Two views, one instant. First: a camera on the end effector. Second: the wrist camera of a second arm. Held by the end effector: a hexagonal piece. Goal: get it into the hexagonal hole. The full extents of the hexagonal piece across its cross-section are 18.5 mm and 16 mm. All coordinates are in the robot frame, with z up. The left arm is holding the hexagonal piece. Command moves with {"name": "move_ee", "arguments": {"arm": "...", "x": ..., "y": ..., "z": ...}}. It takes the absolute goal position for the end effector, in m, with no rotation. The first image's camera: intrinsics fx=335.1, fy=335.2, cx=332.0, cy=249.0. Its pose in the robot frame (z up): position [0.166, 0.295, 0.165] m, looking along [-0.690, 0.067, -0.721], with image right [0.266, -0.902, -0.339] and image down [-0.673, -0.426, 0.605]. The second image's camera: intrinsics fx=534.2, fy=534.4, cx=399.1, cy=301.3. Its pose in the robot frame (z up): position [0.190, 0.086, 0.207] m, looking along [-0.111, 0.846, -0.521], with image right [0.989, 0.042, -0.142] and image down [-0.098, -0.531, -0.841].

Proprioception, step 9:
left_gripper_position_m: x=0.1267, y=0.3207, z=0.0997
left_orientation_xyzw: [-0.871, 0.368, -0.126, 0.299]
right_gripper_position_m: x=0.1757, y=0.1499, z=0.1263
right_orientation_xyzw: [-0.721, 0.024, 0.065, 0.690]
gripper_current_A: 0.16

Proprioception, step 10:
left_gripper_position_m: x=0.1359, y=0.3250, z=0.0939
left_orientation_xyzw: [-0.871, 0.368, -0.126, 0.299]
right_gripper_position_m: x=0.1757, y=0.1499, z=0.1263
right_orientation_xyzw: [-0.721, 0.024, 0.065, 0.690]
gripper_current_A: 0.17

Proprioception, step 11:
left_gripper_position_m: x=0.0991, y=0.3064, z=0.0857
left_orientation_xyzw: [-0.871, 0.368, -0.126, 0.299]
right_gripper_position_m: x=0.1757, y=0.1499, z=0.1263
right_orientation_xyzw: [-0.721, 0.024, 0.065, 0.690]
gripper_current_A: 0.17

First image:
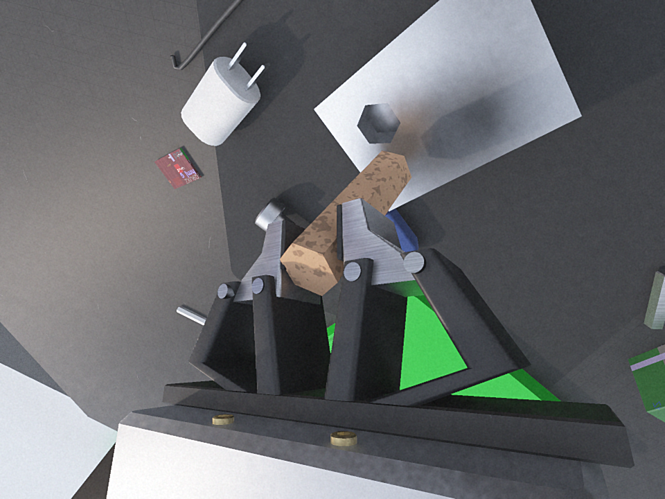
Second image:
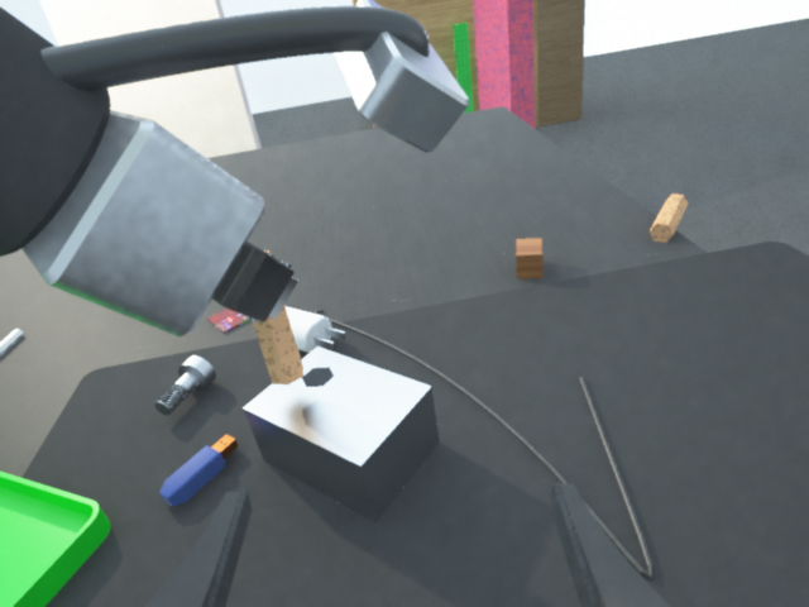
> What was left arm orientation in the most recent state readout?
[-0.871, 0.368, -0.126, 0.299]
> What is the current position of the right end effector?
x=0.1757, y=0.1499, z=0.1263
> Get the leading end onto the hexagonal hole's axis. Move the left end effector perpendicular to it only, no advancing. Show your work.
Now at x=0.0991, y=0.3064, z=0.0857
Move by x=0.0106, y=0.0129, z=0.0000
x: 0.0991 + 0.0106 = 0.1097
y: 0.3064 + 0.0129 = 0.3193
z: 0.0857 + 0.0000 = 0.0857
=> {"name": "move_ee", "arguments": {"arm": "left", "x": 0.1097, "y": 0.3193, "z": 0.0857}}
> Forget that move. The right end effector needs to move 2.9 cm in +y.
{"name": "move_ee", "arguments": {"arm": "right", "x": 0.1757, "y": 0.1789, "z": 0.1263}}
